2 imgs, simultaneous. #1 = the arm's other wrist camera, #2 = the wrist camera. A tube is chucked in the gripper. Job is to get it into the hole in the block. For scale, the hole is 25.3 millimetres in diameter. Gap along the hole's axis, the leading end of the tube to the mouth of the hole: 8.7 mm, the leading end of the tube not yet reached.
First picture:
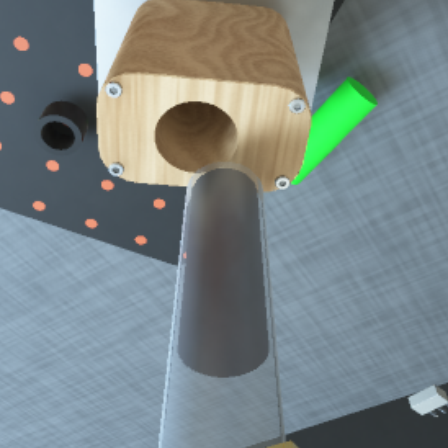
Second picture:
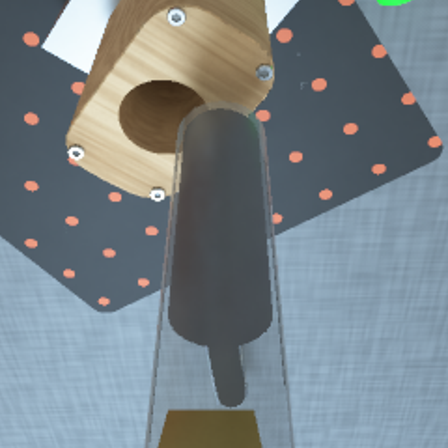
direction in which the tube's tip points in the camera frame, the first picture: [0.00, -0.57, 0.82]
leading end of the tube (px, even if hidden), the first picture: (224, 191)
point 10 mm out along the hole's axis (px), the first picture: (194, 157)
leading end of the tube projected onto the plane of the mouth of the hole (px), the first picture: (225, 174)
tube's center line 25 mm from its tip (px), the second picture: (221, 200)
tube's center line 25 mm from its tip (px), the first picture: (224, 248)
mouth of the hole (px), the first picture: (196, 138)
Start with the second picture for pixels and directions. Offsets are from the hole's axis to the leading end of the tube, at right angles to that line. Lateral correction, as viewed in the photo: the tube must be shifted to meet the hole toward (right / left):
Left
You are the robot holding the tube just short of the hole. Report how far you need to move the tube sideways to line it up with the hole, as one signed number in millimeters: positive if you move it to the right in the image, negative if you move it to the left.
-16 mm
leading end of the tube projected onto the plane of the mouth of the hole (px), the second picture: (221, 116)
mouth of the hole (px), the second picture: (164, 118)
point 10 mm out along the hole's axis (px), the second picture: (161, 140)
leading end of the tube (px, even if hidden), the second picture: (221, 135)
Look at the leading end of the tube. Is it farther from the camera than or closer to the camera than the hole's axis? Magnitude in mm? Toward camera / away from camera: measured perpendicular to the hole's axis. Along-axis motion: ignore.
2 mm closer
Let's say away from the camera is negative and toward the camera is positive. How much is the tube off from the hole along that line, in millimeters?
+2 mm
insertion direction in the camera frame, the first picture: [0.00, -0.57, 0.82]
